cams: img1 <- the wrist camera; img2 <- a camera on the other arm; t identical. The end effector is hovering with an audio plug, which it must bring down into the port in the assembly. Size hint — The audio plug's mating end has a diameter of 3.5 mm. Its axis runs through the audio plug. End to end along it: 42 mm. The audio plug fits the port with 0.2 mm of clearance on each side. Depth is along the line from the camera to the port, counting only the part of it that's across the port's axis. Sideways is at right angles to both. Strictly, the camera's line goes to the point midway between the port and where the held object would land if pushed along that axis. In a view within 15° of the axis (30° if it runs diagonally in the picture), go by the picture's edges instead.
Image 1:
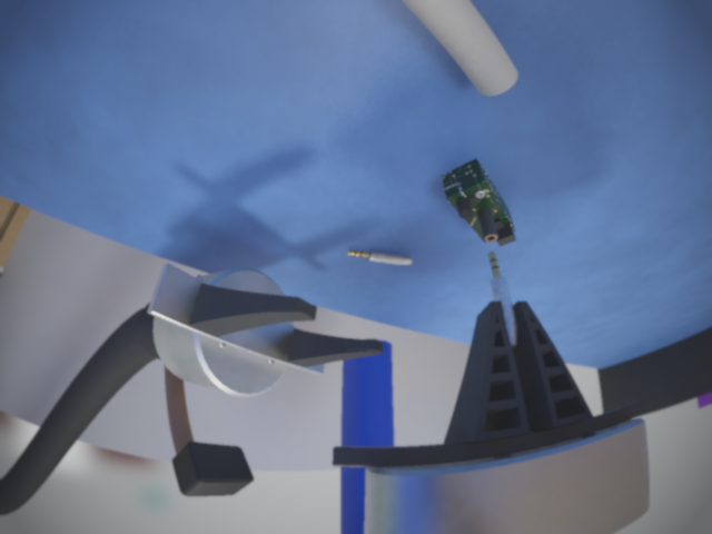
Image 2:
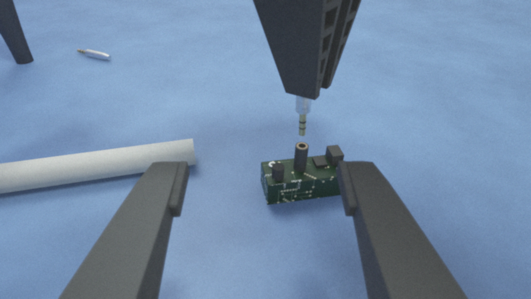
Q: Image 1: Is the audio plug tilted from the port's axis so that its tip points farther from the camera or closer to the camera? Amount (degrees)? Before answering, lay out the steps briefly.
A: If it were straight, the audio plug would be seen about 61° from end-on
It's seen about 58° from end-on
Its tail end leans 61 - 58 = 3° closer to the camera, so its tip points farther from the camera
=> Farther, 3°

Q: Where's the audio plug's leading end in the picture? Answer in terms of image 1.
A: (491, 252)

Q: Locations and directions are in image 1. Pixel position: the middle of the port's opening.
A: (491, 238)

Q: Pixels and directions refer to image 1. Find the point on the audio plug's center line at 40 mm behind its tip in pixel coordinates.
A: (510, 340)

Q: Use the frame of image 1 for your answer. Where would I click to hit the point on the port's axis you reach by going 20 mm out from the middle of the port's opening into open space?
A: (500, 278)

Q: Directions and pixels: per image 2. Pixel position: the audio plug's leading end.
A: (302, 134)

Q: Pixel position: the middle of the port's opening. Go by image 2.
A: (302, 145)

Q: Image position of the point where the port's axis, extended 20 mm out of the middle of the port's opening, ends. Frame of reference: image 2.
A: (306, 112)

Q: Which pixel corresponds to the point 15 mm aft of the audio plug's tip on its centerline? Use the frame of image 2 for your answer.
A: (303, 108)

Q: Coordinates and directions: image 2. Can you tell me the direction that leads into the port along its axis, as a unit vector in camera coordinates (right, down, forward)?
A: [-0.02, 0.79, 0.62]

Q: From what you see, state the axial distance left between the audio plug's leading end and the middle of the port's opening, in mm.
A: 7.8 mm

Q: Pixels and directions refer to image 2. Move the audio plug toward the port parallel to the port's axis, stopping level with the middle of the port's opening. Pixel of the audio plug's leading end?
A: (300, 147)

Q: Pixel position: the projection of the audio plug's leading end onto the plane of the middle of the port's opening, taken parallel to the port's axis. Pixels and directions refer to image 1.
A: (488, 238)

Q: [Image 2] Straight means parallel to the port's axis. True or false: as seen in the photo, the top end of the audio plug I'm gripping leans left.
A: True

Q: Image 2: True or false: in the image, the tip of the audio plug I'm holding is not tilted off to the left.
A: True
